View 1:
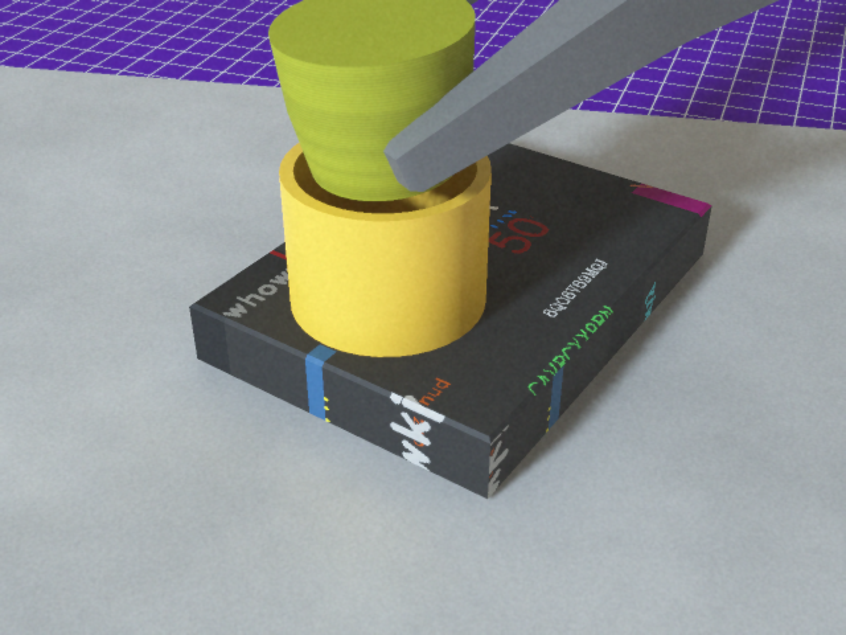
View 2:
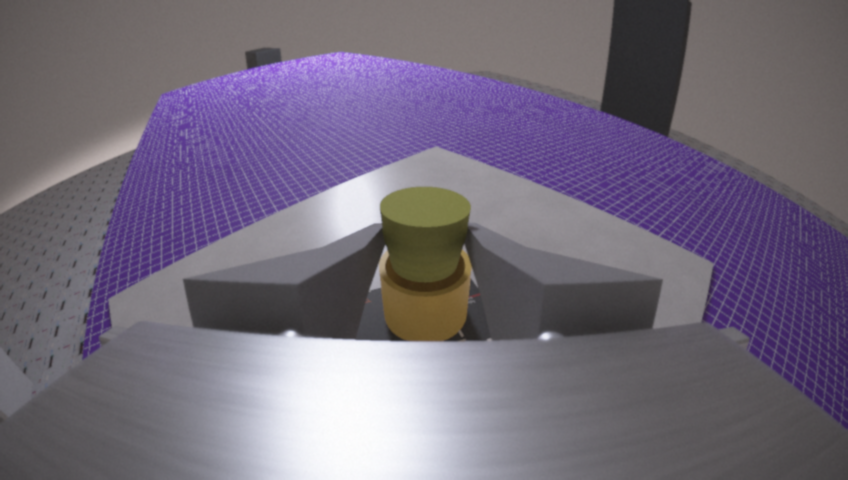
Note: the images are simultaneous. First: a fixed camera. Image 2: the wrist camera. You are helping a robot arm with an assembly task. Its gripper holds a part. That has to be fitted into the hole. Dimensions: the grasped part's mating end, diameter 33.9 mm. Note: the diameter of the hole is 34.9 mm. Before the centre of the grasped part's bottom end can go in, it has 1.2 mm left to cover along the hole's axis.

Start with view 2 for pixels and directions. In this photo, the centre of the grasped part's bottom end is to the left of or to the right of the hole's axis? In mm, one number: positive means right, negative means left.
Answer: 0
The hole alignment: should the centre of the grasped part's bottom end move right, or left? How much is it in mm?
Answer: 0 mm
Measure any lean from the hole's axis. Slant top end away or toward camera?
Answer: toward
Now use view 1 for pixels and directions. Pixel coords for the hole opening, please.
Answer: (385, 166)
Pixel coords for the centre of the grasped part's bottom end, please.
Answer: (386, 161)
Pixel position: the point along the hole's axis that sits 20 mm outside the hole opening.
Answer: (383, 66)
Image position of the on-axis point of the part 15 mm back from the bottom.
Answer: (378, 88)
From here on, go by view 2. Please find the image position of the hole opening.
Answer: (425, 264)
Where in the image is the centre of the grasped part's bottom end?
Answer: (424, 261)
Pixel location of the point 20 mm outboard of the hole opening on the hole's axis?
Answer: (424, 225)
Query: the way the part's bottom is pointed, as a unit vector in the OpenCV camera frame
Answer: [-0.01, 0.85, 0.52]
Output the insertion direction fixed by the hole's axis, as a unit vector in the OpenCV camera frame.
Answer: [0.01, 0.81, 0.59]
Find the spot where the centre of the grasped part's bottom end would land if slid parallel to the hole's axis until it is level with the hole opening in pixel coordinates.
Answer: (424, 264)
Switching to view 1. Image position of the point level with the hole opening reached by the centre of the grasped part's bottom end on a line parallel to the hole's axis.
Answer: (386, 167)
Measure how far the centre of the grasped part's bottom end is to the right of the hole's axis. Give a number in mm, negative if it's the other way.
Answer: 0
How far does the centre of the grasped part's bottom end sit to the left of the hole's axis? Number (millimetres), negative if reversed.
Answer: 0
